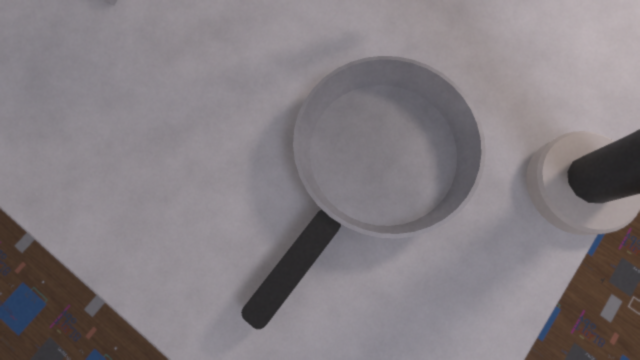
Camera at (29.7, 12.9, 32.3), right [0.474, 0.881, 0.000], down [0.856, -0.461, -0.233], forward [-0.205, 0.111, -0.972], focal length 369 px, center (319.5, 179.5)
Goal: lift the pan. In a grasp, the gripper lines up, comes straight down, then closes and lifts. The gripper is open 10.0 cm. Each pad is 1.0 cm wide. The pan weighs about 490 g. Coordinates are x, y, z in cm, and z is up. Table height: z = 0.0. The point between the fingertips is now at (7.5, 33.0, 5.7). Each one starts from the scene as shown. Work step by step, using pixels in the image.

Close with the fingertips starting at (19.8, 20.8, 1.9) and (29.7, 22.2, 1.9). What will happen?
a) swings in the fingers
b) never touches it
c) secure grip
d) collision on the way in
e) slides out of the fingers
Open fingertips: (345, 124) and (418, 214)
Their height above the table: 1.9 cm
Way in: a finger hits the pan at (419, 225).
Answer: d

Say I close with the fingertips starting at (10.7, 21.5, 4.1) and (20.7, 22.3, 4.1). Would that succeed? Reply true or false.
Open fingertips: (303, 24) and (368, 114)
Their height above the table: 4.1 cm
Way in: clear.
Between the pads: nothing. They close 0.8 cm short of it.
Answer: false
